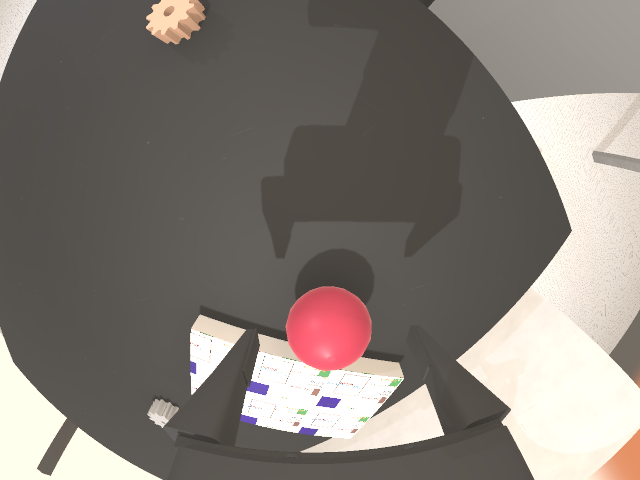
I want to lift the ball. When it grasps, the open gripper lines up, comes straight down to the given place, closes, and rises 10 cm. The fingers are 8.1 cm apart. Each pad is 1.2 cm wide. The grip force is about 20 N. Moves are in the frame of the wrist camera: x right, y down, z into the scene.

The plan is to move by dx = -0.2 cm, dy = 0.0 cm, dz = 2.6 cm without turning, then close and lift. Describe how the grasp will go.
It's held firmly, and lifts cleanly.

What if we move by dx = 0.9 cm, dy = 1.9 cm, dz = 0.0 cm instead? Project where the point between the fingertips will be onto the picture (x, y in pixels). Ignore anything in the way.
(350, 367)

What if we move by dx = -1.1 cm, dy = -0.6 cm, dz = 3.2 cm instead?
(315, 310)
